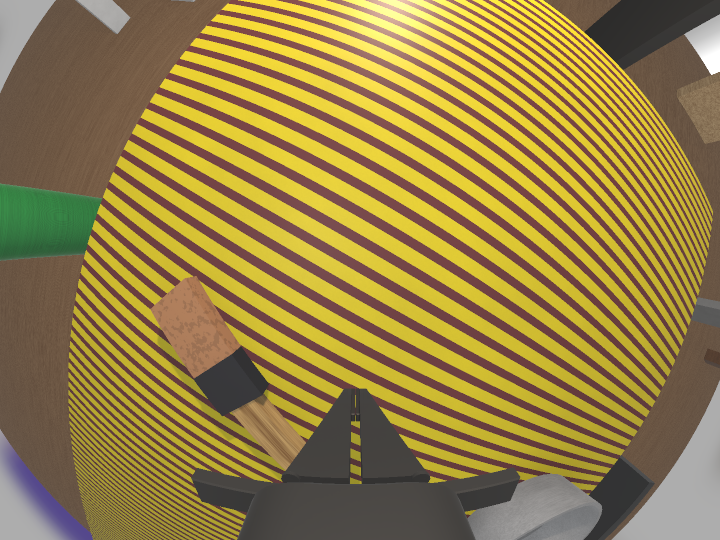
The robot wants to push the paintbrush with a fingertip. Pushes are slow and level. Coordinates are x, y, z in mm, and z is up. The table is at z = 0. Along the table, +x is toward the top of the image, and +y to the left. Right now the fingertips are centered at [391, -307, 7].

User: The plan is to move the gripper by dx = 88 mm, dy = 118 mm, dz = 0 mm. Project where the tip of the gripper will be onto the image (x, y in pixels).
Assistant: [145, 224]

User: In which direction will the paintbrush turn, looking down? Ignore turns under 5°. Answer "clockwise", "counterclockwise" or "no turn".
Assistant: no turn

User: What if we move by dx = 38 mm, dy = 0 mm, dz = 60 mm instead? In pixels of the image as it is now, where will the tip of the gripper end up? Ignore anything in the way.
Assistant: [354, 379]
